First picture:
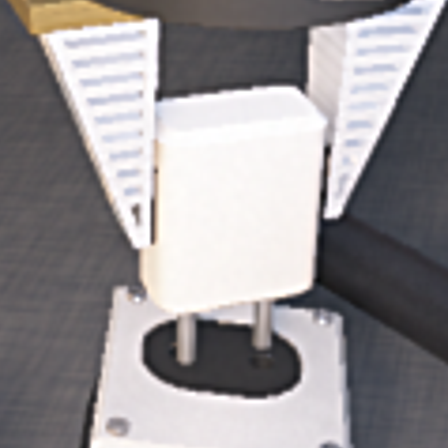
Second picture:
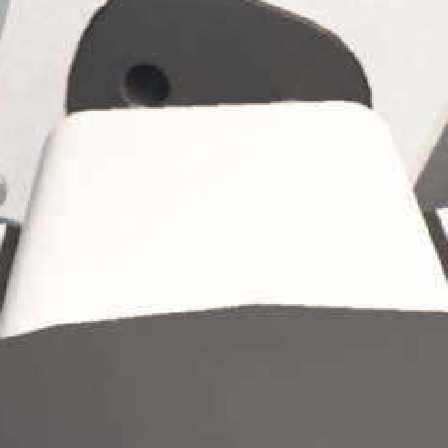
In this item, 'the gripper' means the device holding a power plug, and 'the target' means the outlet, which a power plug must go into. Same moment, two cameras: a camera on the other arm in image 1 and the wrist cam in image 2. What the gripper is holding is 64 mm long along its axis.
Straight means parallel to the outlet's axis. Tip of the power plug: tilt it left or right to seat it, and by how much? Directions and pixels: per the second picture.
Right by 6°
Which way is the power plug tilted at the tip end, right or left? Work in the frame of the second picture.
Left
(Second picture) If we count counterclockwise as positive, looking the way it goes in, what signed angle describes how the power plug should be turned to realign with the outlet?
-22°
